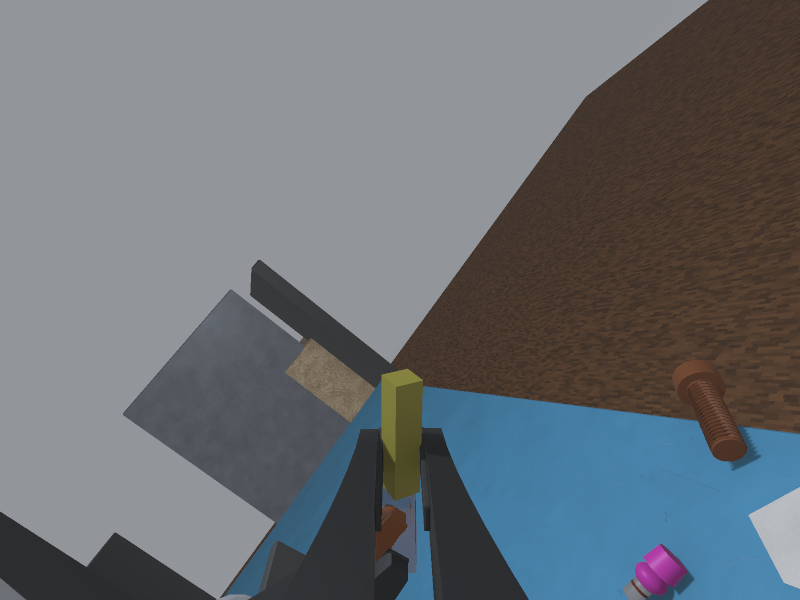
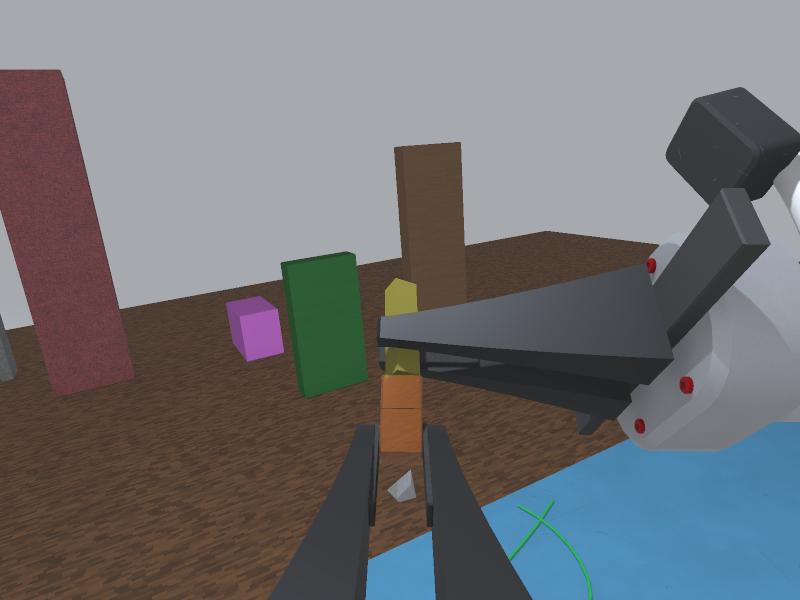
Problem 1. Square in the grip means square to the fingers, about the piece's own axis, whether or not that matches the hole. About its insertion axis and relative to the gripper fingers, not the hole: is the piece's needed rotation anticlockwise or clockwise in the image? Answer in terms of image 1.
clockwise
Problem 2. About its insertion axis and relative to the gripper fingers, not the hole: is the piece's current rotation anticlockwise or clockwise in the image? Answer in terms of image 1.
anticlockwise
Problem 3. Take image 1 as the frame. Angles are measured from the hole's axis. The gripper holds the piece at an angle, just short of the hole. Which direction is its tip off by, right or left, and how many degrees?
Left, 2 degrees
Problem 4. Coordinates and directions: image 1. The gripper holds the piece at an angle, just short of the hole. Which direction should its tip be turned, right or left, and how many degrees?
Right, 2 degrees
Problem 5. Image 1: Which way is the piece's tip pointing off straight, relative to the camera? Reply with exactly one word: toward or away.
toward
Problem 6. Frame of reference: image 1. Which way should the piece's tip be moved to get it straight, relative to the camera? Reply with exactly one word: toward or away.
away
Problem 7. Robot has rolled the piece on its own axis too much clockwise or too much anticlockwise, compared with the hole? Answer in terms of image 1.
anticlockwise
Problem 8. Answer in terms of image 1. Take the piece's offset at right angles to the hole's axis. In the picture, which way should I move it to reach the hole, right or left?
left
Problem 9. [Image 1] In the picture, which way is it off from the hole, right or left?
right
